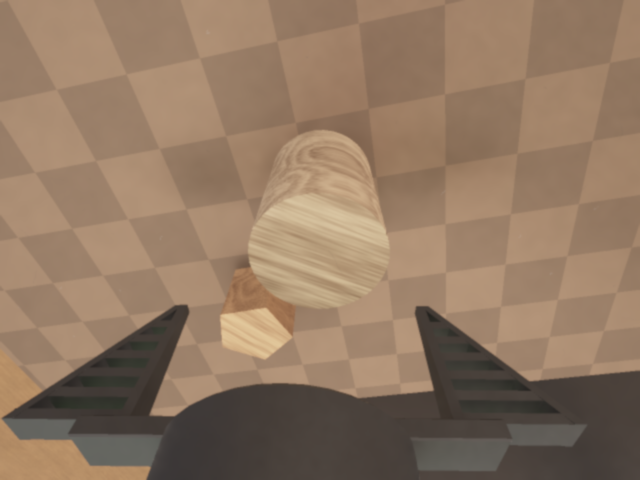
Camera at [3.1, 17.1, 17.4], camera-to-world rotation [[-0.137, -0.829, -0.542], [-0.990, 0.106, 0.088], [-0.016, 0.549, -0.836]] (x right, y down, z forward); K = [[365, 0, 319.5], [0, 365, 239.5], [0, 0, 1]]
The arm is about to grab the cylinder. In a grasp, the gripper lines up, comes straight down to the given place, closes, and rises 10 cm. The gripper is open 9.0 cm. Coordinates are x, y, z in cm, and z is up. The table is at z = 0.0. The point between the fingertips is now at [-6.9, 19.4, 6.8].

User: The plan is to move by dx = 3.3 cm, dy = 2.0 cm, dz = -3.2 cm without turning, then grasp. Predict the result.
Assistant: A finger hits the cylinder on the way in.

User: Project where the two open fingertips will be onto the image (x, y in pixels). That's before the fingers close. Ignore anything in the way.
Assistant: [141, 203] and [351, 203]

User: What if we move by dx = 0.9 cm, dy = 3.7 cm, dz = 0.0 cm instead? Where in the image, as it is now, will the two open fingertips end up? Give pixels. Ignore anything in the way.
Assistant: [90, 300] and [318, 301]

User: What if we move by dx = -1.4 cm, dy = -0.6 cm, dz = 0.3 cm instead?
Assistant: [212, 337] and [432, 339]

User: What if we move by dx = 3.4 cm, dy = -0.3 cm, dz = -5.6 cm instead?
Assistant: [209, 173] and [398, 172]

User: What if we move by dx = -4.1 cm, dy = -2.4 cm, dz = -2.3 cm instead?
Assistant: [275, 331] and [454, 332]
